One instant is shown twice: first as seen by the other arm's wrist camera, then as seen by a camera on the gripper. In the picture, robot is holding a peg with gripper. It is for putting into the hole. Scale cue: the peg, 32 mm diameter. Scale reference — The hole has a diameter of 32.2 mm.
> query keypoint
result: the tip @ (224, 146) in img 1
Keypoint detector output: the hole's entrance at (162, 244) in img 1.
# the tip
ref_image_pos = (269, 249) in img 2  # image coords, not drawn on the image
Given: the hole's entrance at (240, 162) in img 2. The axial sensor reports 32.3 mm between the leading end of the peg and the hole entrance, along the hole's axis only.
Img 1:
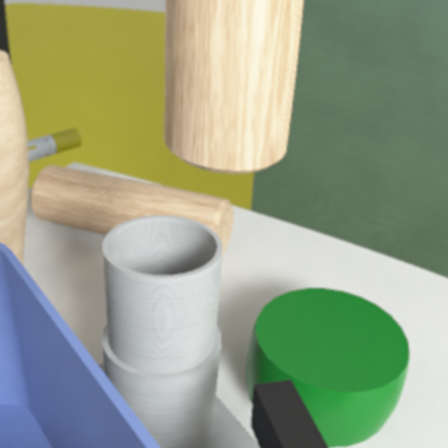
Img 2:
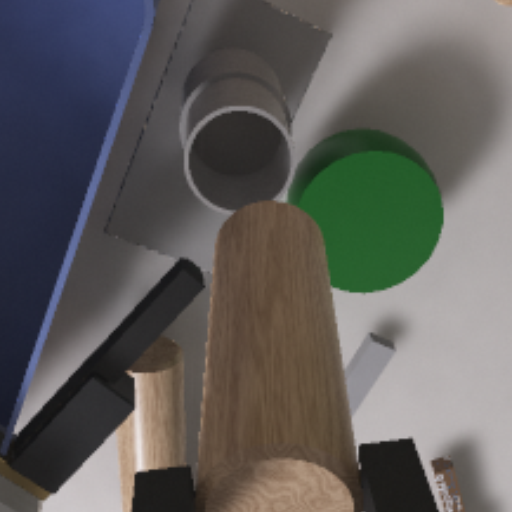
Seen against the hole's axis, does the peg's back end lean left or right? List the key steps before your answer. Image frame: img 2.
Tip at (269, 249)
50 mm back along its center line: (273, 345)
If it were straight, that would be at (284, 333)
The difference has a component of 12.5 px left
At about 4.15 px/mm, that's 12.5 / 4.15 = 3.0 mm
Its back end leans asin(3.0 / 50) = 3° that way, so its tip points right
=> Left
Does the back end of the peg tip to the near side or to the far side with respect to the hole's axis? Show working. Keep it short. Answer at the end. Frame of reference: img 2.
If it were straight, the peg would be seen about 24° from end-on
It's seen about 27° from end-on
Its back end leans 27 - 24 = 3° to the far side, so its tip points to the near side
=> Far side
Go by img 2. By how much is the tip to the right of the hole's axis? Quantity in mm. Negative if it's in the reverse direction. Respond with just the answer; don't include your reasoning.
+5.0
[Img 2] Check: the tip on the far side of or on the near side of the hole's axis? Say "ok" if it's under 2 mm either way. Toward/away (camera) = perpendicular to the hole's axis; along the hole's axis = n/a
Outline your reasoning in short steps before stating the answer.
Img 2: tip at (269, 249), hole at (240, 162)
Img 1: tip at (224, 146), hole at (162, 244)
Let g be the gap along the axis, d the offset away from img 2's camera, and s the offset to the right in img 2
s ≈ 5.0 mm
In img 2 it looks 25.1 mm out along the axis: 0.31 g + 0.95 d - 0.03 s = 25.1
In img 1 it looks 26.0 mm out along the axis: 0.85 g - 0.24 d + 0.47 s = 26.0
Solving: g = 32.3 mm, d = 16.0 mm
=> Far side
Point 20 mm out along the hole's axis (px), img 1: (162, 183)
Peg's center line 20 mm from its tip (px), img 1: (229, 76)
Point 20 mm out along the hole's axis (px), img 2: (242, 184)
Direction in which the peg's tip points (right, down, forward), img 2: [-0.03, -0.59, 0.81]
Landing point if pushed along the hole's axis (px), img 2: (262, 208)
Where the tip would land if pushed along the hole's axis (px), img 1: (219, 250)
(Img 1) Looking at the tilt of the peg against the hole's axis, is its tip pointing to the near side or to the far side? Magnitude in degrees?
4° to the far side
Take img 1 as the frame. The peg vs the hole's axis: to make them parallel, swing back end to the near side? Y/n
No
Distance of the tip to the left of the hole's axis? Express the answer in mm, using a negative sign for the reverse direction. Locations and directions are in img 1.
-16.6
